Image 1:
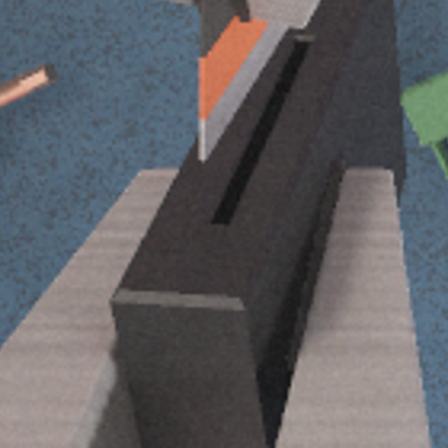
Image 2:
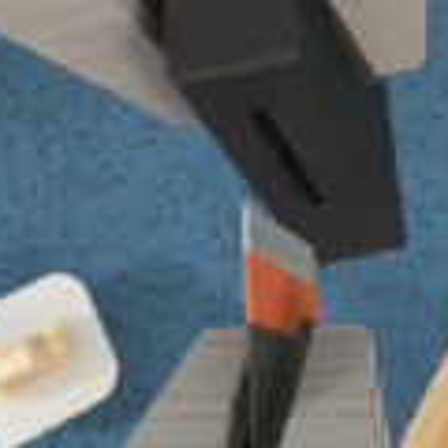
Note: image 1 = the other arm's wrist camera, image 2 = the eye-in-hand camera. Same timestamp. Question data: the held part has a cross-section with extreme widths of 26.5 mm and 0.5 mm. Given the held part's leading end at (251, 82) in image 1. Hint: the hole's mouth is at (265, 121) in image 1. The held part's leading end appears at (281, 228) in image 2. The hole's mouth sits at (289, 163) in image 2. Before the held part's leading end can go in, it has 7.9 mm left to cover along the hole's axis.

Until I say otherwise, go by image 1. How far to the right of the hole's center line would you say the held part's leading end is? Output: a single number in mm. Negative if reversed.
-1
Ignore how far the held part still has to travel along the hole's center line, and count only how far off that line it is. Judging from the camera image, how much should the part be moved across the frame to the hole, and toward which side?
1 mm toward the right
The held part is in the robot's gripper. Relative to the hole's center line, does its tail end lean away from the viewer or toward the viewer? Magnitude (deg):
away, 7°
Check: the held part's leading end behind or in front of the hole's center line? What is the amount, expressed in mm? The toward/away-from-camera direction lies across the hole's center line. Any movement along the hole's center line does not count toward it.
in front, 4 mm
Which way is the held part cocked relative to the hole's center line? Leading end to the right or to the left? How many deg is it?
left, 7°
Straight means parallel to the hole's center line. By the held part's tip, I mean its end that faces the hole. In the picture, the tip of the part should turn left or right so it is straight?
right
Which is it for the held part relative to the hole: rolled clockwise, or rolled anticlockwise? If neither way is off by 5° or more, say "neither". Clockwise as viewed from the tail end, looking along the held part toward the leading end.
neither
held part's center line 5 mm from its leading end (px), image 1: (251, 36)
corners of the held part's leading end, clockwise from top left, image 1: (286, 21), (291, 21), (207, 156), (202, 156)
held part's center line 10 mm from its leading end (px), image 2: (285, 335)
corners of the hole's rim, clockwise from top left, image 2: (245, 112), (263, 109), (327, 207), (311, 210)
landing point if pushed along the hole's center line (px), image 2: (274, 151)
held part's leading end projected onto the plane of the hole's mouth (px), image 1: (260, 146)
